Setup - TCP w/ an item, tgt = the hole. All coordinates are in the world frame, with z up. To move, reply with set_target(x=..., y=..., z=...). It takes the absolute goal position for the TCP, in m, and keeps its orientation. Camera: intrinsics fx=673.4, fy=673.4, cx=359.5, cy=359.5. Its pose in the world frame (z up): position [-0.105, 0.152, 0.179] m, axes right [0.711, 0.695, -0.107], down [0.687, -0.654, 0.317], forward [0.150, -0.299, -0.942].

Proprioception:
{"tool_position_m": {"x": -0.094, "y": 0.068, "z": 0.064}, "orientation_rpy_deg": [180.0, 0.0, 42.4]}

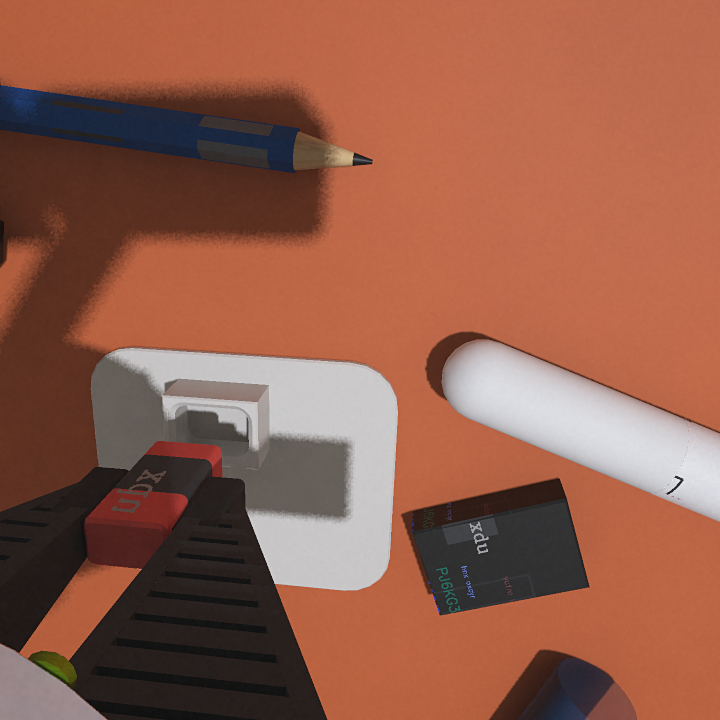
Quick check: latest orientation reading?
[180.0, 0.0, 42.4]
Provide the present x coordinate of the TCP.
-0.094 m
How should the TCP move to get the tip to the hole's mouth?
set_target(x=-0.094, y=0.068, z=0.050)
